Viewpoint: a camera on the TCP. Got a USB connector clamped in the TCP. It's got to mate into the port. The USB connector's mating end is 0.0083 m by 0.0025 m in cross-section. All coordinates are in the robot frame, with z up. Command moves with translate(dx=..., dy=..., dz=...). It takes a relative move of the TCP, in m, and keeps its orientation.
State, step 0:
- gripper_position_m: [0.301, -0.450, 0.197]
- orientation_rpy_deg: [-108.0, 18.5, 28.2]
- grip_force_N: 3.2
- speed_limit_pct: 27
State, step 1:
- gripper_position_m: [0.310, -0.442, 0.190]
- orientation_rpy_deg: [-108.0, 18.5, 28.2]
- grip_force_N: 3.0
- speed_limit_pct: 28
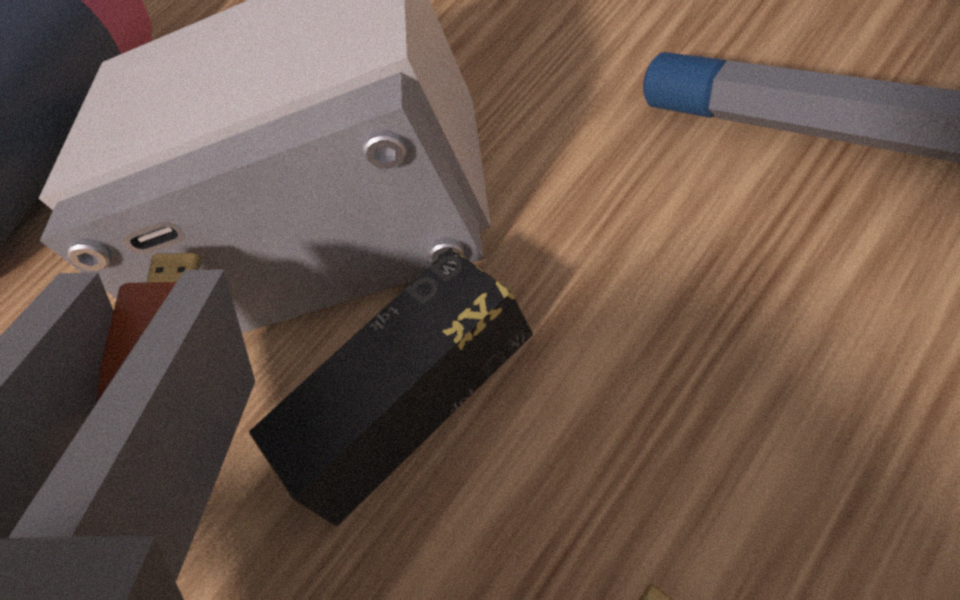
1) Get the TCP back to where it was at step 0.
translate(dx=-0.009, dy=-0.008, dz=0.007)

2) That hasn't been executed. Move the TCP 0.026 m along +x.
translate(dx=0.026, dy=0.000, dz=0.000)
